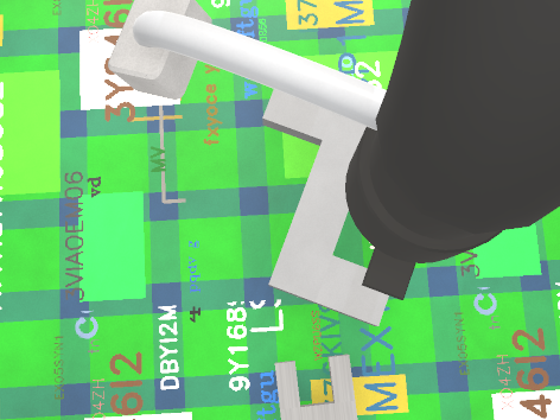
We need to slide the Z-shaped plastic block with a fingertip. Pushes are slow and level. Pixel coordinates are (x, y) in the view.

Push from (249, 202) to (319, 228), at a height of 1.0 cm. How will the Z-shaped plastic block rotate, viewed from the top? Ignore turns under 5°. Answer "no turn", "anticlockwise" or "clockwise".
anticlockwise
